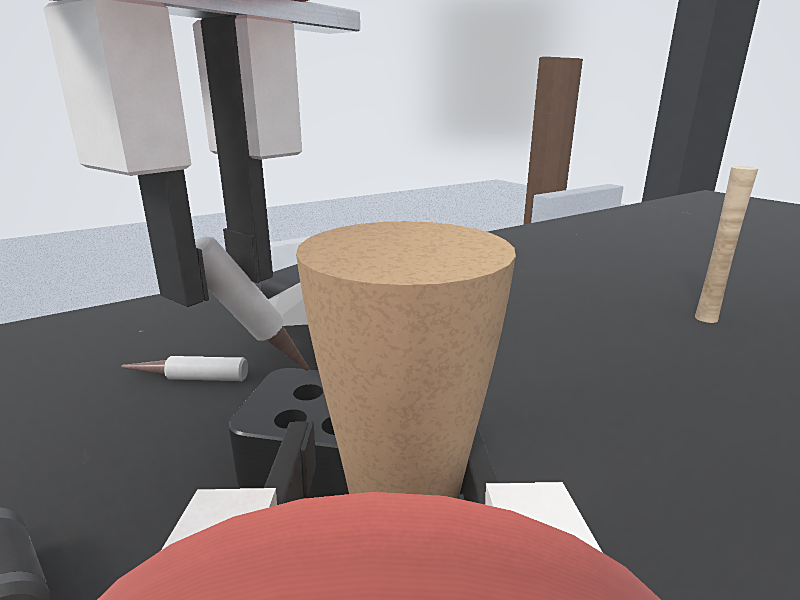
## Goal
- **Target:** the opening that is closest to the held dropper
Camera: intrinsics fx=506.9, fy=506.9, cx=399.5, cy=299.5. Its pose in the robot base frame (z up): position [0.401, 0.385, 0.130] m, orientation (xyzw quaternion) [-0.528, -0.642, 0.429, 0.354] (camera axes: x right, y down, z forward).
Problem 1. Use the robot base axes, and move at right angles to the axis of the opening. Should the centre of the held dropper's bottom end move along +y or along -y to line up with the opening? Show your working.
Move right ≈ -0.5 mm, along [-0.39, 0.92, 0.00]
Move farther from the camera ≈ 3.9 mm, along [-0.92, -0.39, 0.00]
y: -0.5 × 0.92 + 3.9 × -0.39 = -2.0 mm
So: -y

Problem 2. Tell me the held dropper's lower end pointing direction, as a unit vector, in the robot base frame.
[-0.40, 0.34, -0.85]

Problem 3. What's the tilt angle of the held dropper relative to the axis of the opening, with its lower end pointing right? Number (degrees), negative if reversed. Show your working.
Lower end at x=307, y=369
50 mm back along its center line: x=219, y=273
If it were straight, that would be at x=297, y=234
The difference has a component of 78.5 px left
At about 3.32 px/mm, that's 78.5 / 3.32 = 23.6 mm
Its tail end leans asin(23.6 / 50) = 28° that way, so its lower end points right
So: +28

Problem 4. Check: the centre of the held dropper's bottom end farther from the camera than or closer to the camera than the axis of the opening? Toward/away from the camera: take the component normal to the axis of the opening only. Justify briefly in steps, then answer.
Lower end at x=307, y=369, opening at x=308, y=392
Gap along the axis ≈ 12.1 mm
Pushed straight in, it lands at x=310, y=397
Its miss has a component of 5.7 px closer to the camera
Scale that way ≈ 1.46 px/mm
Offset = 5.7 / 1.46 = 3.9 mm
So: closer

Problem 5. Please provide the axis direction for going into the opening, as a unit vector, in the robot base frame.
[0.00, 0.00, -1.00]

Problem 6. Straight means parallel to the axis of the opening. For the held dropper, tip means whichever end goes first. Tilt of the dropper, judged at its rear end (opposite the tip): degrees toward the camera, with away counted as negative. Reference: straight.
16°

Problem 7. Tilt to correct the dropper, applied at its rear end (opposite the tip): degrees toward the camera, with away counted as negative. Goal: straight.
-16°

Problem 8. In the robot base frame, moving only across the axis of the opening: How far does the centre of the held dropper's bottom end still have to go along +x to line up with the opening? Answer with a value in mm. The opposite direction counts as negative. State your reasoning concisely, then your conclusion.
Move right ≈ -0.5 mm, along [-0.39, 0.92, 0.00]
Move farther from the camera ≈ 3.9 mm, along [-0.92, -0.39, 0.00]
x: -0.5 × -0.39 + 3.9 × -0.92 = -3.4 mm
So: -3.4

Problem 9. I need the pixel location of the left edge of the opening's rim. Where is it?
x=293, y=393

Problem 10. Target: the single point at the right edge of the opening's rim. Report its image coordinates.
x=323, y=390

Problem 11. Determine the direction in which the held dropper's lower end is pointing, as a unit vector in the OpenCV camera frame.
[0.41, 0.66, 0.63]

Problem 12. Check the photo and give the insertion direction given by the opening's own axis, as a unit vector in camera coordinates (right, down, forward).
[0.00, 0.92, 0.38]

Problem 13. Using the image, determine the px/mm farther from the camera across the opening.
1.4
